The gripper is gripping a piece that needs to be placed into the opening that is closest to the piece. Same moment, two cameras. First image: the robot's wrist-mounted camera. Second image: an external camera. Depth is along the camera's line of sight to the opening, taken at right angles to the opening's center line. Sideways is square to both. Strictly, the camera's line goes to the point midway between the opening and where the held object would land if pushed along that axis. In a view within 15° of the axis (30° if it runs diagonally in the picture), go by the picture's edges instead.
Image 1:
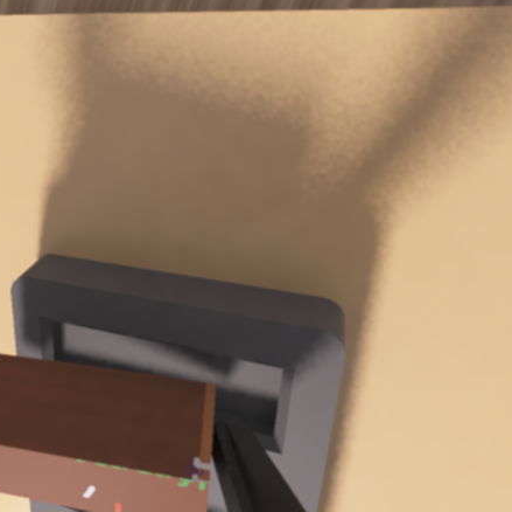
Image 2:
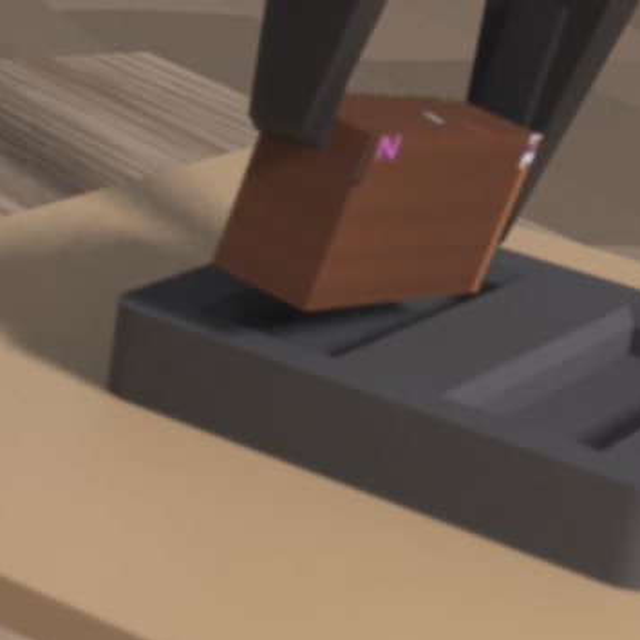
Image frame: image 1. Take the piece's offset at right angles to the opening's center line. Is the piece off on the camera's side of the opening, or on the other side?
the other side

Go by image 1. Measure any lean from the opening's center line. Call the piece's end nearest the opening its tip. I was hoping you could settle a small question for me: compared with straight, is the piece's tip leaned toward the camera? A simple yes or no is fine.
Yes

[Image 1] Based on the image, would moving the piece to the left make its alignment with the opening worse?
Yes

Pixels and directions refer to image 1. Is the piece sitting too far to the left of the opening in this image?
Yes

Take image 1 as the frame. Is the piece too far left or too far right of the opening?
left

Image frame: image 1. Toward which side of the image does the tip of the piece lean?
Left
